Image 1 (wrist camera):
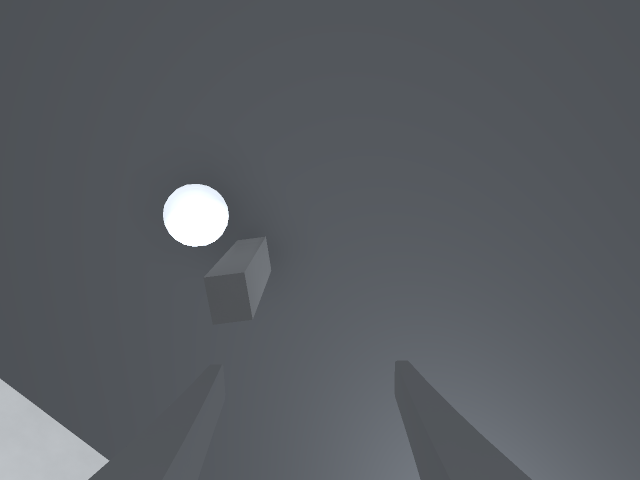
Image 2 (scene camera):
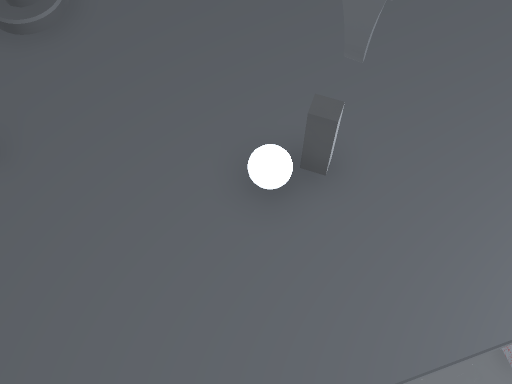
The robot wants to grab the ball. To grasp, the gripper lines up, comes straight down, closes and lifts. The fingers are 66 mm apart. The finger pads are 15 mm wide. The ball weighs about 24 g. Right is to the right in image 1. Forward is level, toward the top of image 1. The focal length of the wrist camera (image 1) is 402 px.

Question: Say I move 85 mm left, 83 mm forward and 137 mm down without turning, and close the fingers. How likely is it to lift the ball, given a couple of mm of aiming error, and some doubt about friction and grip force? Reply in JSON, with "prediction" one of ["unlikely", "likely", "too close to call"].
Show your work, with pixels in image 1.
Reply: Open fingertips: [137, 157] and [234, 156]
Their height above the table: 16 mm
Way in: clear.
Between the pads: nothing. They close 10 mm to the side of it.
Answer: {"prediction": "unlikely"}
